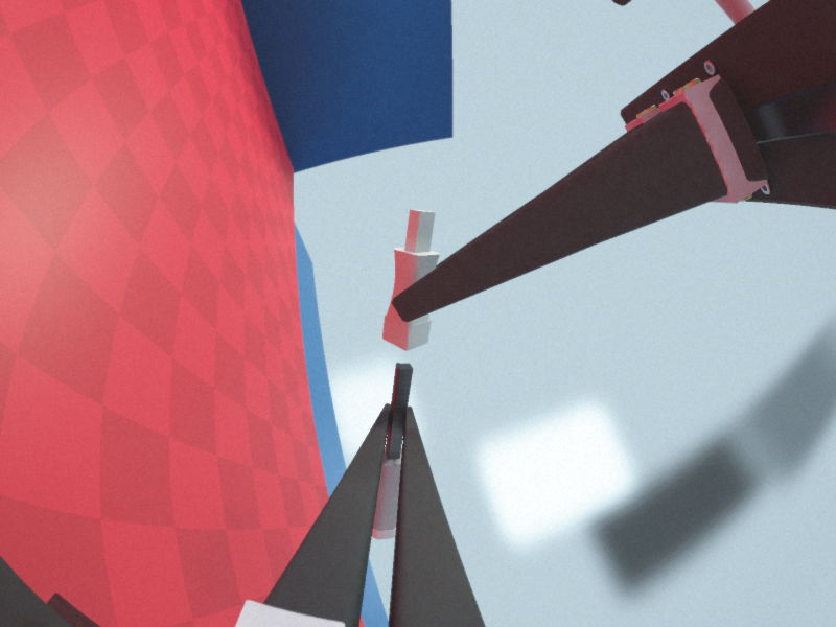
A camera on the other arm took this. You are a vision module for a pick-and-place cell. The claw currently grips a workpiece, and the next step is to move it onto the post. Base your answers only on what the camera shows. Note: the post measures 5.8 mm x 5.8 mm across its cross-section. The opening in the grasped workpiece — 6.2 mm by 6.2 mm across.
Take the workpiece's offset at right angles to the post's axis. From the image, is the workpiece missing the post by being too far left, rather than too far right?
Yes

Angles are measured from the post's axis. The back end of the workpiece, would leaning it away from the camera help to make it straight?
Yes

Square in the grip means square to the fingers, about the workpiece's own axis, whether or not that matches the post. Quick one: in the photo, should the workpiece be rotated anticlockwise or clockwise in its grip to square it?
It should be rotated anticlockwise in its grip.

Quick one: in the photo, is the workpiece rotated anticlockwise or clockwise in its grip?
It's rotated clockwise in its grip.

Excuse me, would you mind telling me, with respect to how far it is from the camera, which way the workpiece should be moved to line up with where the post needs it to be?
Farther from the camera

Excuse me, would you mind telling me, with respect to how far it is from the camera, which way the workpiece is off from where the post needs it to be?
Too near the camera

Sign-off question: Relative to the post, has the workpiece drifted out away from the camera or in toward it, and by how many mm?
In toward the camera, 5.5 mm

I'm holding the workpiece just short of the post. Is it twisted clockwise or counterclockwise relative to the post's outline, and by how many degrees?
Counterclockwise, 34 degrees.

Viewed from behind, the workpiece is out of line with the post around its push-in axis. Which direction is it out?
Counterclockwise
